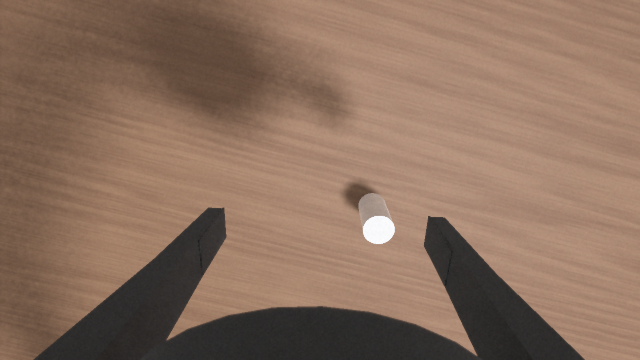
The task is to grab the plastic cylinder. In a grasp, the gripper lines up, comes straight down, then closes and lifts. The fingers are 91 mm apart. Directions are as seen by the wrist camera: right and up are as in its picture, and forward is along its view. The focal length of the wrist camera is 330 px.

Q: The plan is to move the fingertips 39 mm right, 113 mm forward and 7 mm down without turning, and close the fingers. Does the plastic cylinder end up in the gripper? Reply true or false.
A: true

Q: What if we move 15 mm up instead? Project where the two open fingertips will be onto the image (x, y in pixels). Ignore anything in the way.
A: (225, 190) and (425, 198)

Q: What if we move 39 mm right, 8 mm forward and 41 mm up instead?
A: (310, 135) and (502, 142)
